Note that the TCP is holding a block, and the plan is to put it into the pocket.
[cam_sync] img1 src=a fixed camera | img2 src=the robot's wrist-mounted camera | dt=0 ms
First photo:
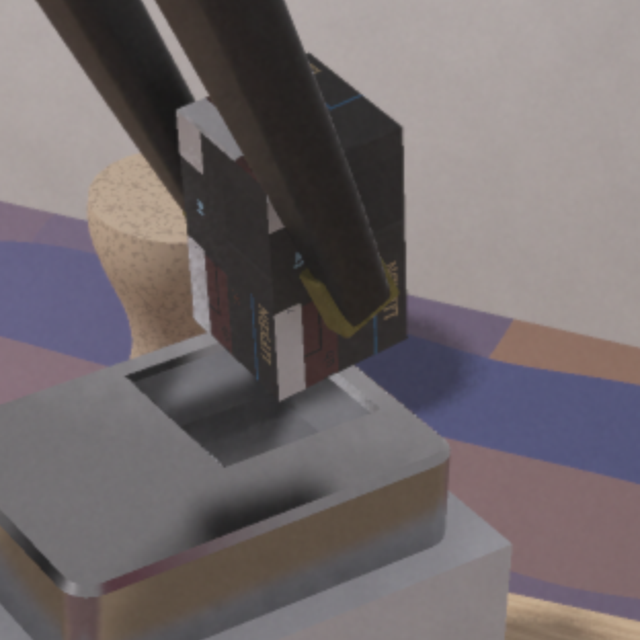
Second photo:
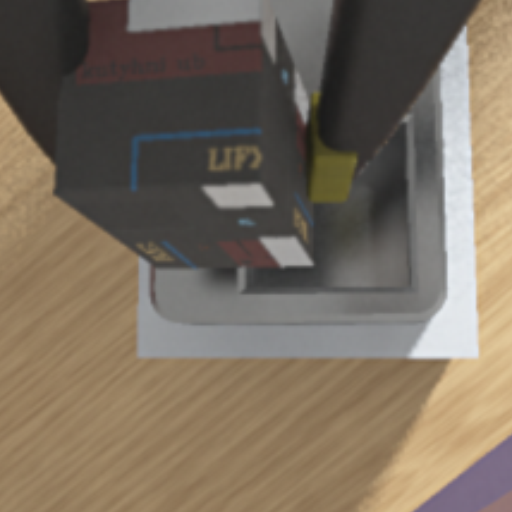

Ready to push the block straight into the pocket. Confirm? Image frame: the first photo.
Not yet. Tilt the block's top 4° right and 8° to the far side, pivoting on its tip. Shift the block 10.5 mm left and 13.9 mm to the far side. Then guide it straight in.
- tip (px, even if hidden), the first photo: [300, 330]
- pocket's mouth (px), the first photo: [251, 392]
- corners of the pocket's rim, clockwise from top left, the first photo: [133, 376], [274, 327], [371, 407], [226, 462]
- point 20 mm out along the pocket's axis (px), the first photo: [252, 317]
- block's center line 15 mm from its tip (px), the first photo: [297, 277]
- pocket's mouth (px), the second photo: [325, 204]
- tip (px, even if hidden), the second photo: [236, 191]
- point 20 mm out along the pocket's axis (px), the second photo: [320, 190]
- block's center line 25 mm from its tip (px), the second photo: [207, 154]
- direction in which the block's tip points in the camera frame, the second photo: [0.24, 0.25, 0.94]
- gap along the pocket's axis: 26.0 mm
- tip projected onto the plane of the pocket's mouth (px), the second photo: [252, 209]
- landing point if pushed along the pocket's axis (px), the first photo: [297, 429]
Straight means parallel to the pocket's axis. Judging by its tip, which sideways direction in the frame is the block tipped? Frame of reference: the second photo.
Right
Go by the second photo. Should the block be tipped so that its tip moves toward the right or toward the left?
Its tip should move toward the left.
